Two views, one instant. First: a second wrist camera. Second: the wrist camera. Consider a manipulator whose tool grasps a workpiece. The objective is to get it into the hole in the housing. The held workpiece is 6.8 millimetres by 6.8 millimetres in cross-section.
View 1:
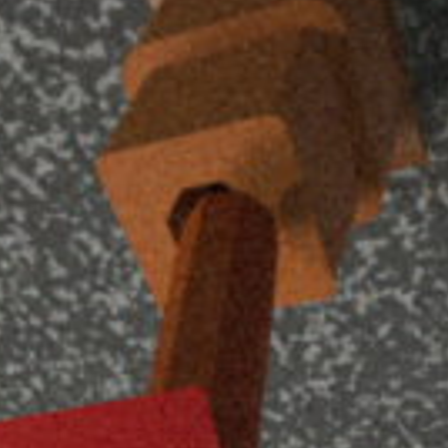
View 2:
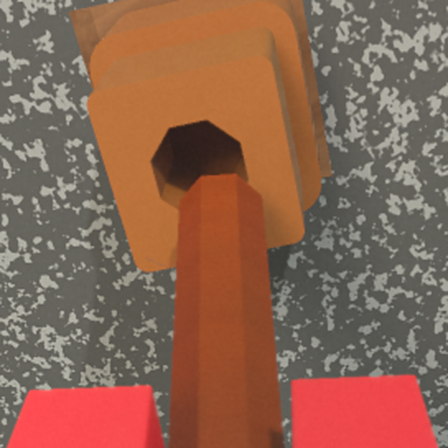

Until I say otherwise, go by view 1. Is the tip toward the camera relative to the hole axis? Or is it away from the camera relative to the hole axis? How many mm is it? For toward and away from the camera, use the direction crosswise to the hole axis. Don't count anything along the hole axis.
Toward, 3 mm

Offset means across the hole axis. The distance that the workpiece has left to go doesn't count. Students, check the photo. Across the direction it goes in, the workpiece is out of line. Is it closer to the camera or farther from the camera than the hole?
Closer

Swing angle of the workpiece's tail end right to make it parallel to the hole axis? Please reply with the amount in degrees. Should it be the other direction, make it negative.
-6

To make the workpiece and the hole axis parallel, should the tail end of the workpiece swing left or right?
Left

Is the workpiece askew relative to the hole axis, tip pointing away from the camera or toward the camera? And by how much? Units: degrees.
Away, 7 degrees

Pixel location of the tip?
[231, 236]

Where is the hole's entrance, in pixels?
[217, 230]

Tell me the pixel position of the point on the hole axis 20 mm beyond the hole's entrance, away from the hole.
[147, 400]

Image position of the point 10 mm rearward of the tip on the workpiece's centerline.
[218, 312]

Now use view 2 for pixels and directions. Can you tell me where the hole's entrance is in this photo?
[199, 171]

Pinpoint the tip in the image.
[222, 214]

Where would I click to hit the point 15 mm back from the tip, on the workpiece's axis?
[224, 315]

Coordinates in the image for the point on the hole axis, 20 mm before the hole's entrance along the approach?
[179, 259]

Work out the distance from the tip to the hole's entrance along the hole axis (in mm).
4 mm

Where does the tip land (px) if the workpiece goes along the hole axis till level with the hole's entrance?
[224, 199]

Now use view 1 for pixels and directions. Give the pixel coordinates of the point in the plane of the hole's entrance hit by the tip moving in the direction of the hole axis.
[243, 206]

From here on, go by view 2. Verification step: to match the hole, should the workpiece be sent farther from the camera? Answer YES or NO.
NO
